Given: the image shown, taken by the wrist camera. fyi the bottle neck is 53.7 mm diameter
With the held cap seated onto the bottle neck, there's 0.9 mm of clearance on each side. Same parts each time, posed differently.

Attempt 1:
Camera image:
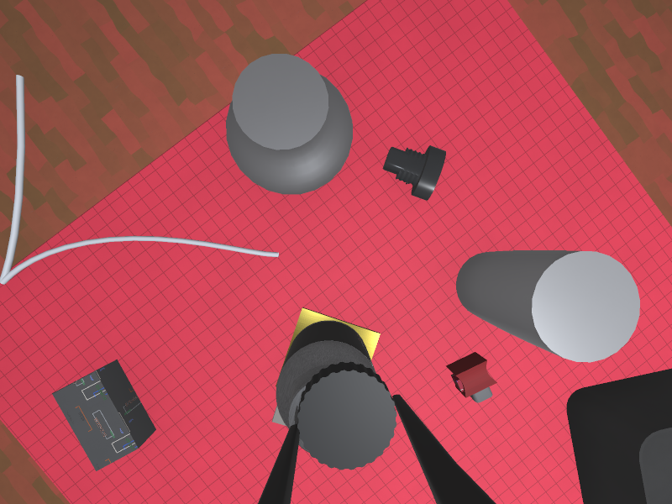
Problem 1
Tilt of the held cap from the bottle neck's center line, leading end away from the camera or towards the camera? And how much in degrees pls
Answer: 0.5° away
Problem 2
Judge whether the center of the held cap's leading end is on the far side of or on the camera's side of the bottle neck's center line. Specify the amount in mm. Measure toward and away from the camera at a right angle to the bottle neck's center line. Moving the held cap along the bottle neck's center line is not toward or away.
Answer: 7 mm to the camera's side
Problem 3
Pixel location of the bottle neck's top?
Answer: [328, 417]
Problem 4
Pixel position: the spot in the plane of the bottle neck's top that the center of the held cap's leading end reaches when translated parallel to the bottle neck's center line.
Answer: [345, 404]
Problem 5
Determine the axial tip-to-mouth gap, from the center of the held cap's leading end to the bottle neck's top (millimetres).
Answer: 3

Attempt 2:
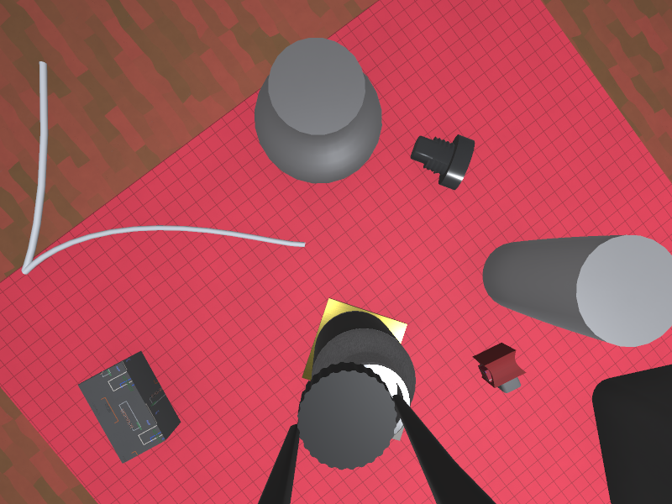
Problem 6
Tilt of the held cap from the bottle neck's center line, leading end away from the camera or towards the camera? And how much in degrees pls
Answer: 0.0°
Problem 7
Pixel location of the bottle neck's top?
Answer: [370, 404]
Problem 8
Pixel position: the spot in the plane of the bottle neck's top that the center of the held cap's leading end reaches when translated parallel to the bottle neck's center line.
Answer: [345, 407]
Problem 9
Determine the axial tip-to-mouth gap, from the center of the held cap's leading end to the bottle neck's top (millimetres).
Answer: 0

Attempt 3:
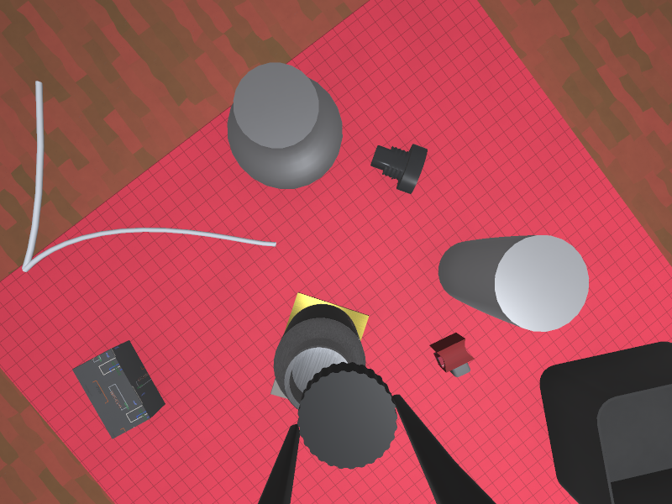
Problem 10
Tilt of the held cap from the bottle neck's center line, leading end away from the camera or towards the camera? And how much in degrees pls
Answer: 0.4° towards
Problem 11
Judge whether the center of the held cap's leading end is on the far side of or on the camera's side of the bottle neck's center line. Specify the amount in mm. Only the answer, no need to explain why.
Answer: 3 mm to the far side
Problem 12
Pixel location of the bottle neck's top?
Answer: [318, 381]
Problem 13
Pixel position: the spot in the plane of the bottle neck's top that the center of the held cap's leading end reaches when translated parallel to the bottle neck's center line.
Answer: [344, 384]
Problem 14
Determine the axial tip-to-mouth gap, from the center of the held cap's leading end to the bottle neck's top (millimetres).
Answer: 29

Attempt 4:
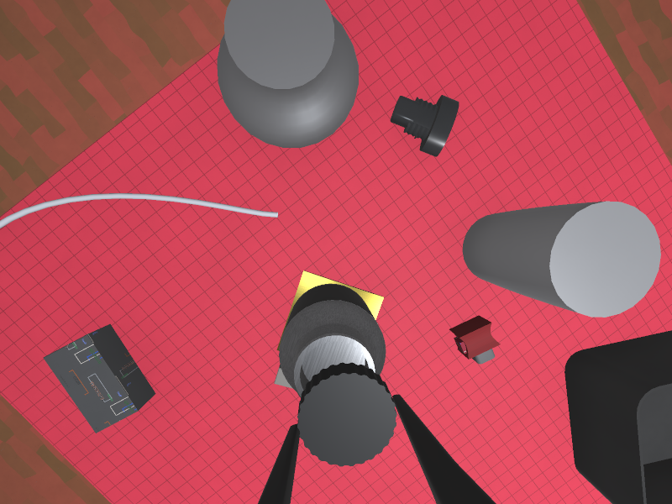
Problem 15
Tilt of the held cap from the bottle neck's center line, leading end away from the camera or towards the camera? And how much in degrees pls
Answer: 0.0°
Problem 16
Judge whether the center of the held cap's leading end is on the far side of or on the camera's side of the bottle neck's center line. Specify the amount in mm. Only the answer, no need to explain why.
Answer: 22 mm to the far side
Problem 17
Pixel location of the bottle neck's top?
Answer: [334, 374]
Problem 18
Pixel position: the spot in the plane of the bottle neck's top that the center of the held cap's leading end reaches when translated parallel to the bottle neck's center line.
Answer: [345, 406]
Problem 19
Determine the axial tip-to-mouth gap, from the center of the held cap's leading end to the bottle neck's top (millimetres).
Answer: 0

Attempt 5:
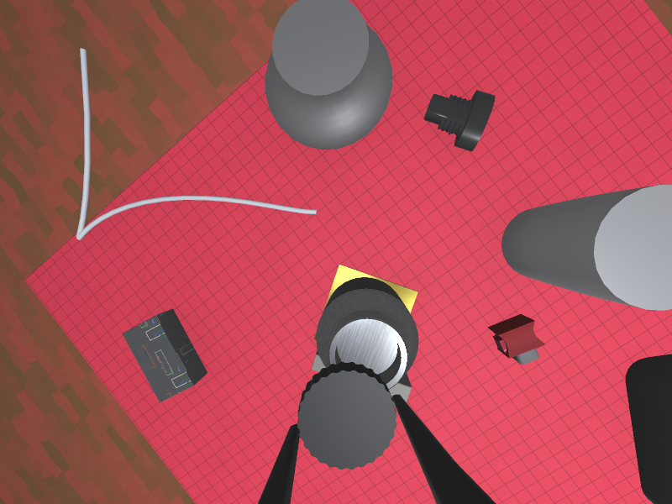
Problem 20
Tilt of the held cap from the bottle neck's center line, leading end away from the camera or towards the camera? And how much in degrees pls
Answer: 3.0° away
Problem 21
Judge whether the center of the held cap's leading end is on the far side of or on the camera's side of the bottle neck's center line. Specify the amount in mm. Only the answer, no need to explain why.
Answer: 29 mm to the far side
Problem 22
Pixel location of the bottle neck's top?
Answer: [367, 356]
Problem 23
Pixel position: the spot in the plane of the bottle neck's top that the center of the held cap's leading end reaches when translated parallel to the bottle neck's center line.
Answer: [346, 398]
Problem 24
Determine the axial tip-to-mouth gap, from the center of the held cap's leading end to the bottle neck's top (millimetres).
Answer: 10

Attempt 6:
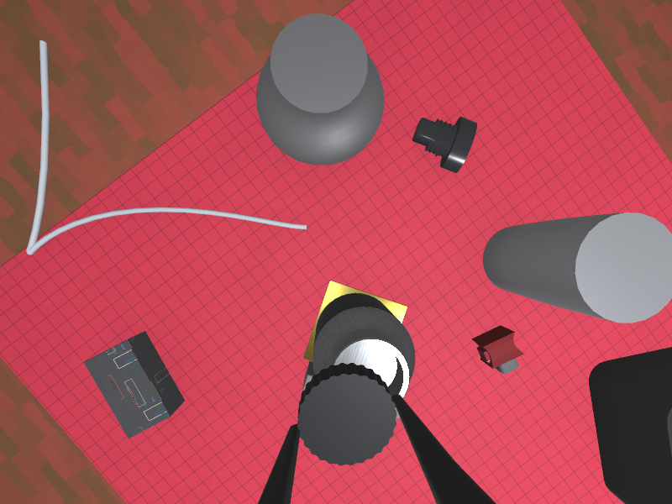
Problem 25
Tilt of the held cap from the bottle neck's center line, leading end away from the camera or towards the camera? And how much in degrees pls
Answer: 4.8° towards
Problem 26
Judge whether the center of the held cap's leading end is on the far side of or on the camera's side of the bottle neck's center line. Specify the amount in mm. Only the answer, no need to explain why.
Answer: 12 mm to the far side
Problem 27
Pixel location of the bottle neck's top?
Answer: [370, 377]
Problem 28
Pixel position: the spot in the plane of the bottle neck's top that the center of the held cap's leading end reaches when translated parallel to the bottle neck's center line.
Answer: [345, 402]
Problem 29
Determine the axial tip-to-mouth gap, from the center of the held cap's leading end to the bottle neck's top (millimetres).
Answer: 5

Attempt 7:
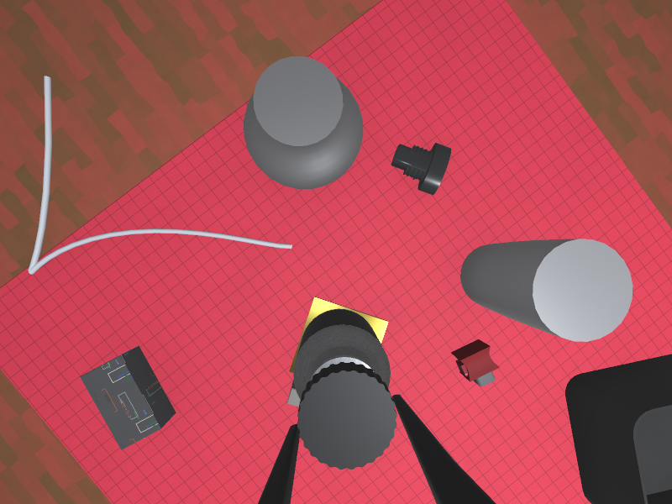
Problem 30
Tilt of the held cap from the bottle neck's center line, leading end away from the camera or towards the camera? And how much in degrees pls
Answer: 0.0°
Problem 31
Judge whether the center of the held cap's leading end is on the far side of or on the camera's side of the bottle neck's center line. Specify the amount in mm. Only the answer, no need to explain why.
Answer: 0 mm
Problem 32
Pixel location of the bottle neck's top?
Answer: [344, 393]
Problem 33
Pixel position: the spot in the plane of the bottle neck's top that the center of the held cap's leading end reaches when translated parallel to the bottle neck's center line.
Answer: [344, 393]
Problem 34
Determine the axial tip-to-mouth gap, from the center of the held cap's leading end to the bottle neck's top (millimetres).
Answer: 17
